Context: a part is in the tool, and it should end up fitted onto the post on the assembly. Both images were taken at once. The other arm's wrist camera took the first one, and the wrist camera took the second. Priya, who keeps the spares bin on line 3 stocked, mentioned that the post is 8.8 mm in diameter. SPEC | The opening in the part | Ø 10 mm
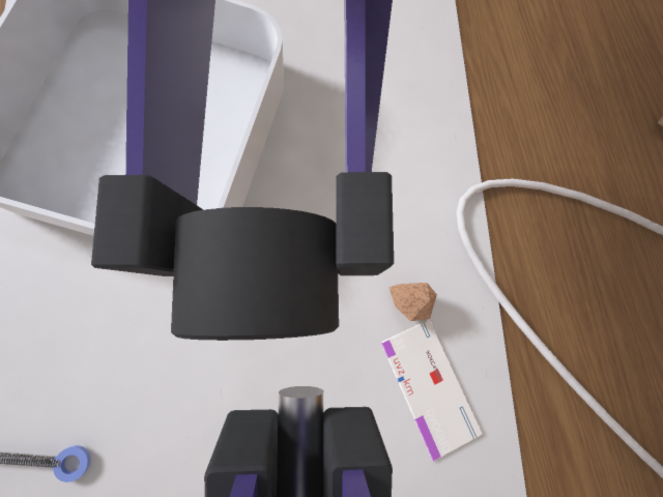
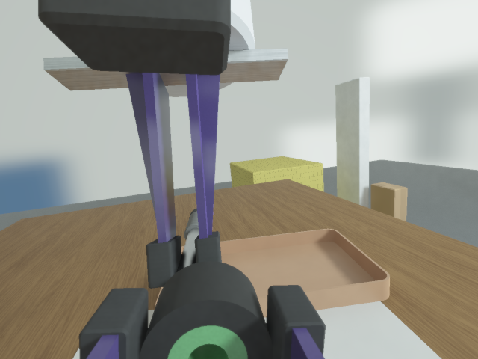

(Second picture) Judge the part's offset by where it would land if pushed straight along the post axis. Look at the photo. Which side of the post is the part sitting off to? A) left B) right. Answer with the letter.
B
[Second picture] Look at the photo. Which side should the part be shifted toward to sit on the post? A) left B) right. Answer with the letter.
A
